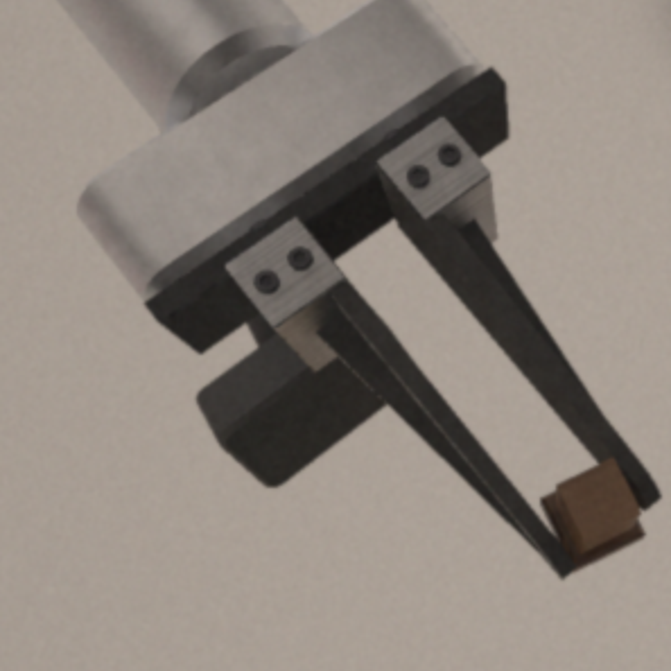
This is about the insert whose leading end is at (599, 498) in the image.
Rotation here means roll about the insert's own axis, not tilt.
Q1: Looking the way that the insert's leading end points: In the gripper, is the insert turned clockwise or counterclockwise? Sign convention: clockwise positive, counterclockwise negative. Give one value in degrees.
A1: -13
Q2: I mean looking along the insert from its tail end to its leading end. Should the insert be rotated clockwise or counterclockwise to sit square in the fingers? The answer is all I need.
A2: clockwise
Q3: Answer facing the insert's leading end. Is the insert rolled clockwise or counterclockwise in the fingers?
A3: clockwise
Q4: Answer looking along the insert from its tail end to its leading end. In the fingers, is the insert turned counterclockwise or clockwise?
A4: counterclockwise
